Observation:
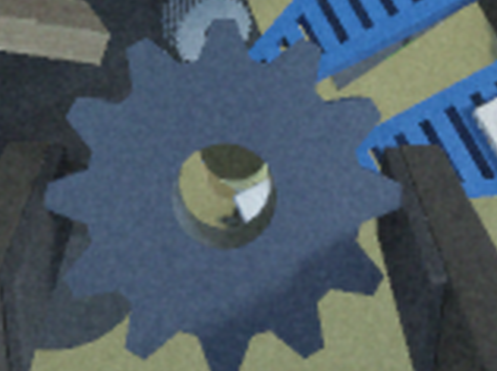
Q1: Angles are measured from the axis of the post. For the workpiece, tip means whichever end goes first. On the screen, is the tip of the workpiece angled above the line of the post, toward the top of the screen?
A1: Yes

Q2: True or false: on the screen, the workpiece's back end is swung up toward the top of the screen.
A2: False

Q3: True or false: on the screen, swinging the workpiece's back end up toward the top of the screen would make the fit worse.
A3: False

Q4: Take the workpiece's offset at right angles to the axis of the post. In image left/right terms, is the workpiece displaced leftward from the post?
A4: Yes

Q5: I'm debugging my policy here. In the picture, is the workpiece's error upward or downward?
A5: Downward

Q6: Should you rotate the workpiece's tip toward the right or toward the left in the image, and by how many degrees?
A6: Toward the right, 3°

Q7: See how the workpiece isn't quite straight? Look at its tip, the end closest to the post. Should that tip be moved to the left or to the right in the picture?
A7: Right
